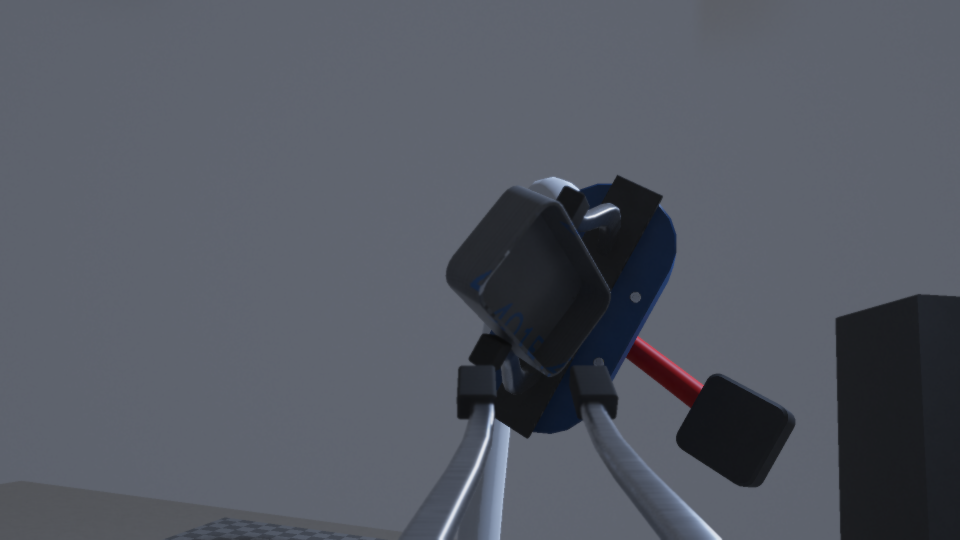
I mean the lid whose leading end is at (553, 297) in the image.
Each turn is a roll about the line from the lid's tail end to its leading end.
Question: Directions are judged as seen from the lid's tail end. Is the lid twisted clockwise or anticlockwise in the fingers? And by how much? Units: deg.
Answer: 14° anticlockwise
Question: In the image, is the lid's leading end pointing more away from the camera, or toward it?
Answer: Toward
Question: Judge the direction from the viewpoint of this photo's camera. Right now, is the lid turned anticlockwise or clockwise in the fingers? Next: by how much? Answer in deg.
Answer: 14° clockwise
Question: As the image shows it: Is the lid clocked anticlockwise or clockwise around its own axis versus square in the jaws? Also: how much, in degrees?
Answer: 14° clockwise
